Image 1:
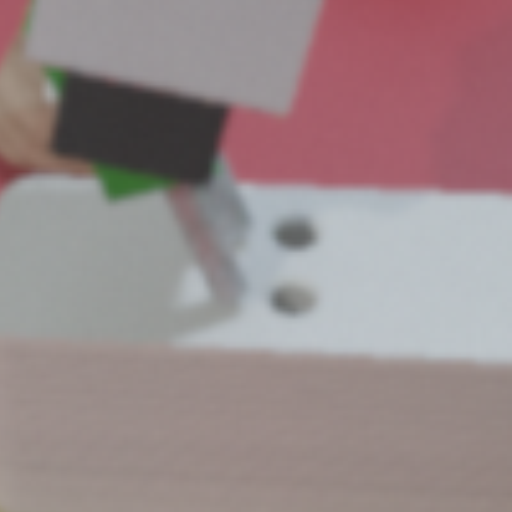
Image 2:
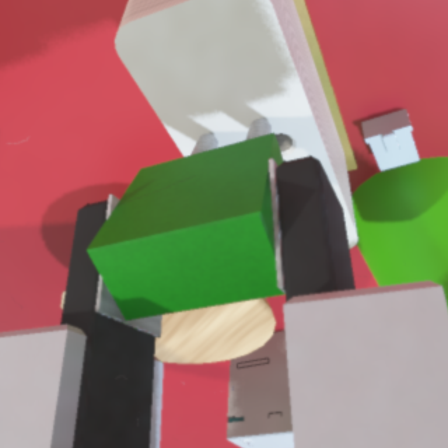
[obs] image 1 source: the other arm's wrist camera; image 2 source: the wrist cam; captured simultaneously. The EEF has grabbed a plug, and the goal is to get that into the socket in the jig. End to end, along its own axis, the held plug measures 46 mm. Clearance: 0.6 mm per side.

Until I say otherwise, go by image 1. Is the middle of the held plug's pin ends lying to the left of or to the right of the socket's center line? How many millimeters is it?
left, 7.4 mm

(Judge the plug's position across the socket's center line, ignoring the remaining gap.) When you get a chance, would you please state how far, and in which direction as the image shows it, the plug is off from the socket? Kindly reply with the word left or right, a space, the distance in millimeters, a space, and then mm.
left 7.4 mm

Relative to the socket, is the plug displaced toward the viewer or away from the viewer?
Toward the viewer

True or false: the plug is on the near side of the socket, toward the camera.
True

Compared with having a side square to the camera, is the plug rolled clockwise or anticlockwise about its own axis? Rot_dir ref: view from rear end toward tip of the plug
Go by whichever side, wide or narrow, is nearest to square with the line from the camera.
clockwise

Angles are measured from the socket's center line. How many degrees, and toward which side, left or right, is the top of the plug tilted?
21 degrees, left

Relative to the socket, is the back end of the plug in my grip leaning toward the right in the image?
No

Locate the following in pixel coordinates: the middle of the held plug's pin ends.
(233, 259)

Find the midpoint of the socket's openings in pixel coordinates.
(294, 263)

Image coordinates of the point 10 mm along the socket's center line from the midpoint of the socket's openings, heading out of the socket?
(295, 199)

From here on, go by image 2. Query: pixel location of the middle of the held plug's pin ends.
(233, 136)

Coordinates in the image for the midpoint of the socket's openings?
(253, 151)

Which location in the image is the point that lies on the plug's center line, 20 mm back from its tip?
(218, 181)

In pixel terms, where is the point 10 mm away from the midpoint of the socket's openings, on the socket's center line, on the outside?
(253, 185)

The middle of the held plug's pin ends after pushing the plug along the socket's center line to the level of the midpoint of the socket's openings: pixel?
(234, 130)

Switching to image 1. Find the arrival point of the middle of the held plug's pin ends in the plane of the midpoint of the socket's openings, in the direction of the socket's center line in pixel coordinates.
(233, 270)
